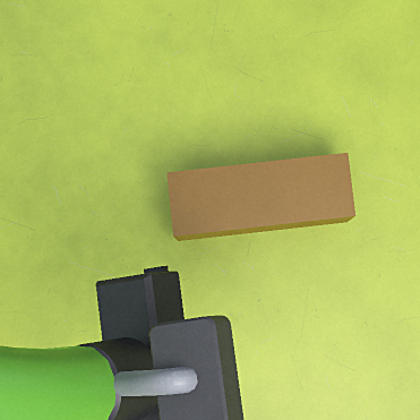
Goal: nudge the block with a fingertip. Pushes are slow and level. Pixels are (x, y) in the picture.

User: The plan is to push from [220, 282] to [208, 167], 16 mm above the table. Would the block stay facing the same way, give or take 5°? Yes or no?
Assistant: No

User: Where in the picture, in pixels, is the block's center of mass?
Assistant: [260, 198]

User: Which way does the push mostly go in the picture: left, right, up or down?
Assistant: up
